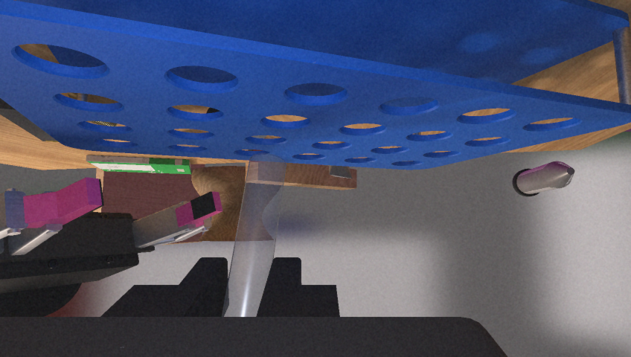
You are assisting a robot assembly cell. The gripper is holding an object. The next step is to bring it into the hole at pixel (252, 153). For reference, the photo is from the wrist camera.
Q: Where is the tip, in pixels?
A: (268, 160)

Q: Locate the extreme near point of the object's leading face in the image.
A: (269, 153)

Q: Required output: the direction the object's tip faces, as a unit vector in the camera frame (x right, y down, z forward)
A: [0.09, -0.92, 0.38]

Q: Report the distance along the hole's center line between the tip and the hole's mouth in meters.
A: 0.0110 m

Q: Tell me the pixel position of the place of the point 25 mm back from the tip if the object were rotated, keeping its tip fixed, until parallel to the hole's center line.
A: (267, 225)

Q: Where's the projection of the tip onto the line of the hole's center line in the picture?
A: (251, 175)

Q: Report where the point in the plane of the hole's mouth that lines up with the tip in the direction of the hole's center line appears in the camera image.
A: (268, 132)

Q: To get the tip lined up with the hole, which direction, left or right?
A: left

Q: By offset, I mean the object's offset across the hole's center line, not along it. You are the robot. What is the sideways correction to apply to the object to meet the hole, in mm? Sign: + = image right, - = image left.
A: -7.0 mm

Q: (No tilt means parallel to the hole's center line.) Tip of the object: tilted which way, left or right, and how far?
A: 7.6° to the right

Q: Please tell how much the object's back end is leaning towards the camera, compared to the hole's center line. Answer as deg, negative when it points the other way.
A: 14.6

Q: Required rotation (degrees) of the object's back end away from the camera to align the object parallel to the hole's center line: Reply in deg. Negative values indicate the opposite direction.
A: 14.6

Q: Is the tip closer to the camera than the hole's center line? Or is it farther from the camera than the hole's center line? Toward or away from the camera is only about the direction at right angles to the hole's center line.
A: closer
